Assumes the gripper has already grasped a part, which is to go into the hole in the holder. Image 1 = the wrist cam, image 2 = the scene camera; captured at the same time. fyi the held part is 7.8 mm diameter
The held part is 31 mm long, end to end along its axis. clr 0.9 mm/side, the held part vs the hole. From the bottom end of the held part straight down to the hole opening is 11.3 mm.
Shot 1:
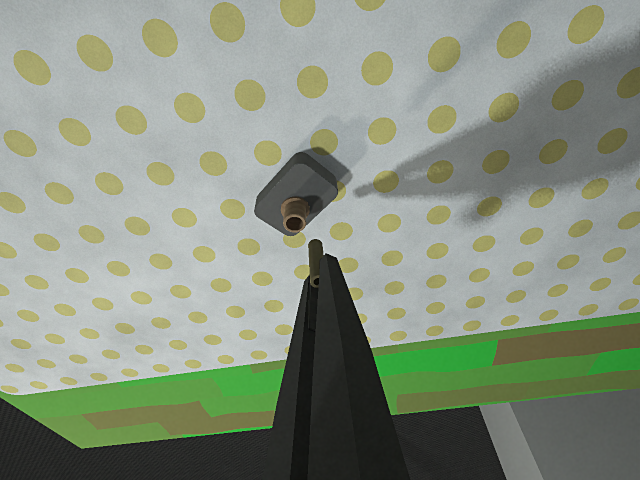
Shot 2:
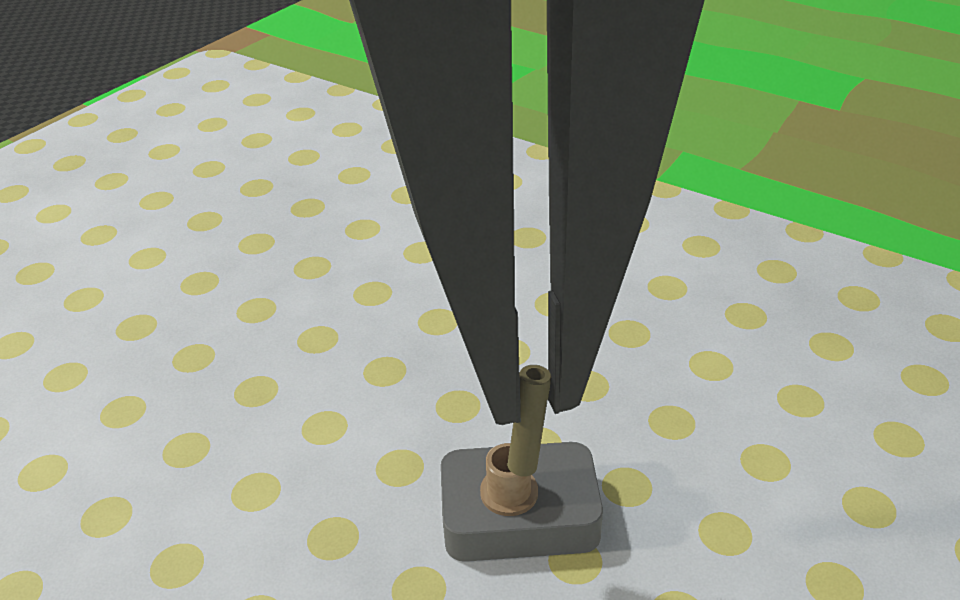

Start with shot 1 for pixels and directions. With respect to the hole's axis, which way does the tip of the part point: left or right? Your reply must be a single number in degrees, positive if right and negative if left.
-1
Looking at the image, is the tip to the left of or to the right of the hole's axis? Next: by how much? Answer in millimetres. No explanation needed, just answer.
Right, 11.3 mm
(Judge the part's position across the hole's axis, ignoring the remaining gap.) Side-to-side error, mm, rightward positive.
11.3 mm
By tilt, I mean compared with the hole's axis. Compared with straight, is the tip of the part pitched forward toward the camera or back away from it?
The tip is pitched back away from the camera.
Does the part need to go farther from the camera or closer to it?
Closer to the camera, by 5.7 mm.
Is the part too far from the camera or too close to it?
Too far from the camera, by 5.7 mm.
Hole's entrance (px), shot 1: [294, 223]
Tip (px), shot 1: [315, 245]
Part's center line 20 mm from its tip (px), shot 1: [317, 267]
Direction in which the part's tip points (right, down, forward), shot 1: [-0.06, -0.53, 0.84]
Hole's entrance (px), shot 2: [508, 459]
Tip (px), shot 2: [522, 465]
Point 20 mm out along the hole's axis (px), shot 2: [507, 409]
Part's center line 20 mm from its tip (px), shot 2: [530, 408]
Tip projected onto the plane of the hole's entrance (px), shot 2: [522, 493]
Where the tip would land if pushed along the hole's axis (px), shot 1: [314, 232]
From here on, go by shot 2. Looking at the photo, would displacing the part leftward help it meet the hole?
Yes
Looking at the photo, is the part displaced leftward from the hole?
No
